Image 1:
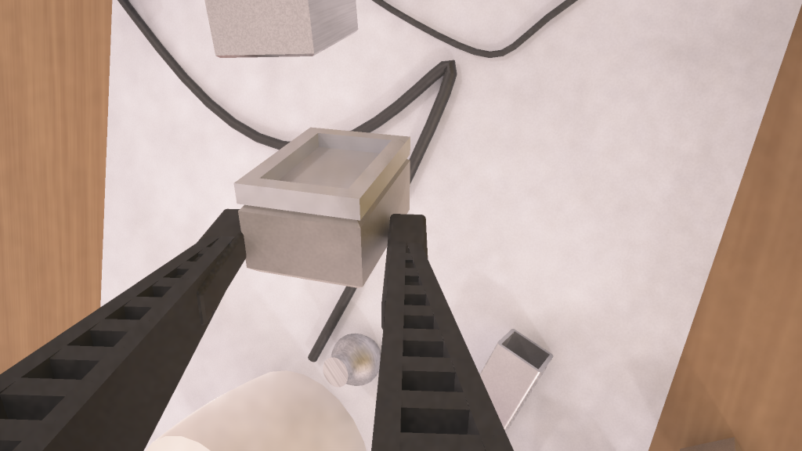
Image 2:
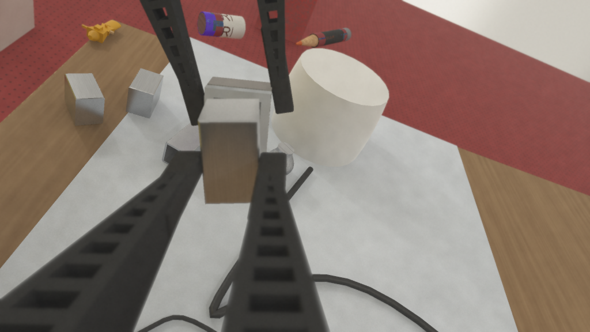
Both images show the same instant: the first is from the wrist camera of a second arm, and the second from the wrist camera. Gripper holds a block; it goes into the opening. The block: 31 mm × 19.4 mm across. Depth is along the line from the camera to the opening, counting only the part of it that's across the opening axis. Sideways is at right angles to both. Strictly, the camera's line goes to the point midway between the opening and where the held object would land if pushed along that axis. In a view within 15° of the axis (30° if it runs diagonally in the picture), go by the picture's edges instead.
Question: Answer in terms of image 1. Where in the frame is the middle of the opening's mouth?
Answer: (331, 157)
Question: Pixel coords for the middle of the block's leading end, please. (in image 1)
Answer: (294, 43)
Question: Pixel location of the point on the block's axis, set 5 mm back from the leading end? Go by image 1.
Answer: (291, 18)
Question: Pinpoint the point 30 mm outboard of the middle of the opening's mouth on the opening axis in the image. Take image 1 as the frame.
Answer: (323, 29)
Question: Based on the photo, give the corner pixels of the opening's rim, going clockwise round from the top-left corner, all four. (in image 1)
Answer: (259, 178), (317, 132), (391, 140), (347, 188)
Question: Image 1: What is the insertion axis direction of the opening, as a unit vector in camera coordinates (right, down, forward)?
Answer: [0.00, 0.88, 0.47]
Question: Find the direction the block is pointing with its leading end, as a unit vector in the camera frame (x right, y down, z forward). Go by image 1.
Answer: [0.05, 0.89, 0.45]
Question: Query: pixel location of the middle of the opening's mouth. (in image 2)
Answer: (235, 134)
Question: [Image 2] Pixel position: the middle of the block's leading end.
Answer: (235, 137)
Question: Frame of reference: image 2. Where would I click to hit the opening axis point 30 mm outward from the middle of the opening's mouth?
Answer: (227, 160)
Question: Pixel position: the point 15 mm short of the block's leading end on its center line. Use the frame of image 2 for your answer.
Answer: (232, 152)
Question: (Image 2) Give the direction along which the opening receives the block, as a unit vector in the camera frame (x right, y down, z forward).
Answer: [-0.02, -0.42, 0.91]
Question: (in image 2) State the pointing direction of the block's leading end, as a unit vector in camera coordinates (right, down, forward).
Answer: [-0.08, -0.43, 0.90]
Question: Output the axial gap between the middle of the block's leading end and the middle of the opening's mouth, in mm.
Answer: 28.5
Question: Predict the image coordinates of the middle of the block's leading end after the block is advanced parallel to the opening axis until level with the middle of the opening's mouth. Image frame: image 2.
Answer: (242, 115)
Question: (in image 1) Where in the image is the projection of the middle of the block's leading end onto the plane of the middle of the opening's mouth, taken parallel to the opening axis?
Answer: (305, 170)
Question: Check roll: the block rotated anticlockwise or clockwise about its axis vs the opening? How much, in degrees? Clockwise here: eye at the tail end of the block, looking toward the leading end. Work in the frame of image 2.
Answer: 5° anticlockwise
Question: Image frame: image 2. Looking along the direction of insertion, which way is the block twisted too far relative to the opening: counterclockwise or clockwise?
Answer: counterclockwise
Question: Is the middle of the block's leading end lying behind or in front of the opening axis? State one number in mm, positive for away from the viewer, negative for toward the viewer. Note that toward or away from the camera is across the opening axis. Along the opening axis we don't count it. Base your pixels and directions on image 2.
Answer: -9.9
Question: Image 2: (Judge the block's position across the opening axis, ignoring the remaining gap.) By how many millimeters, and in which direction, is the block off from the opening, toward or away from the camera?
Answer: 9.9 mm toward the camera
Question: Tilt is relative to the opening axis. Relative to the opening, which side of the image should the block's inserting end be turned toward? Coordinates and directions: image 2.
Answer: Right
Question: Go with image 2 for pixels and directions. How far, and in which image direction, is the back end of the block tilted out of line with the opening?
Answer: 3° to the right
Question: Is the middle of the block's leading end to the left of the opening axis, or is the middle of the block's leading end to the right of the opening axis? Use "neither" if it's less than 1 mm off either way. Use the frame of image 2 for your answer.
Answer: neither
